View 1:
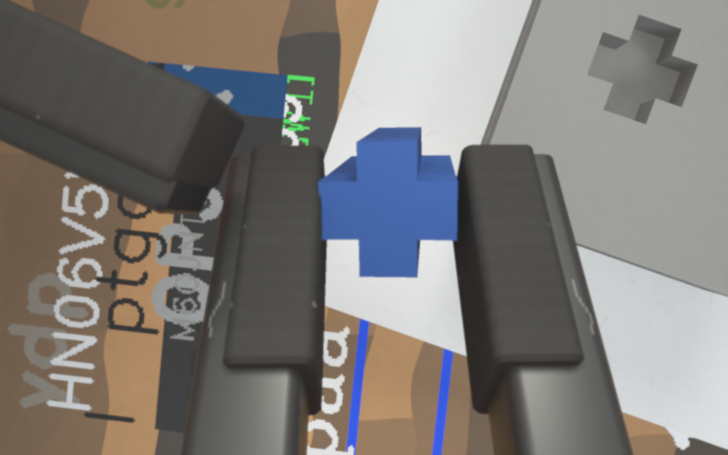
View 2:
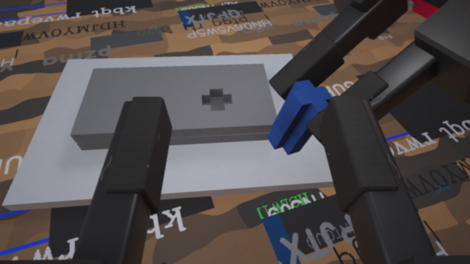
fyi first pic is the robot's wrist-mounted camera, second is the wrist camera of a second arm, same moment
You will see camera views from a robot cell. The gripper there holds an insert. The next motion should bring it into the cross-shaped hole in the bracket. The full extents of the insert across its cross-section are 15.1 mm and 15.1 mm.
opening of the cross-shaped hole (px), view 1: (642, 69)
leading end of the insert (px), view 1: (400, 176)
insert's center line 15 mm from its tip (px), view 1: (394, 192)
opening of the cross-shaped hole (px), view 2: (217, 99)
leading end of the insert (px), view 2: (284, 139)
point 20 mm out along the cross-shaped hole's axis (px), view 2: (216, 68)
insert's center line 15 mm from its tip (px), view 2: (298, 118)
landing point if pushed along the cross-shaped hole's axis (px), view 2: (283, 144)
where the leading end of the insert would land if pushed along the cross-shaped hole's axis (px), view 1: (400, 177)
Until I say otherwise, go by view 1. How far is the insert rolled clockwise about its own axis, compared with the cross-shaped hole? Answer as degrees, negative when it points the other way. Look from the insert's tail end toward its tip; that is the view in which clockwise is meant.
-20
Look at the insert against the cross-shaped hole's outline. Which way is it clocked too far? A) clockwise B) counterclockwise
B
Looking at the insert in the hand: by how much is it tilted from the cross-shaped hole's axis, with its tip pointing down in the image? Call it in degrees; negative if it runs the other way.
-10
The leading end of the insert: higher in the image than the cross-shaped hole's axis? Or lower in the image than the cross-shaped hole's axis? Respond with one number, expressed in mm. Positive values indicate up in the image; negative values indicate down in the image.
-17
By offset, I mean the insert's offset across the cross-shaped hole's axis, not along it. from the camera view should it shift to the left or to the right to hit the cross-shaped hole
to the right
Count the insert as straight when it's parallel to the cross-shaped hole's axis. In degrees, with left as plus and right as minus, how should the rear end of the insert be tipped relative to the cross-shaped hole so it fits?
-4°
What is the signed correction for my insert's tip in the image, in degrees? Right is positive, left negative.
-4°
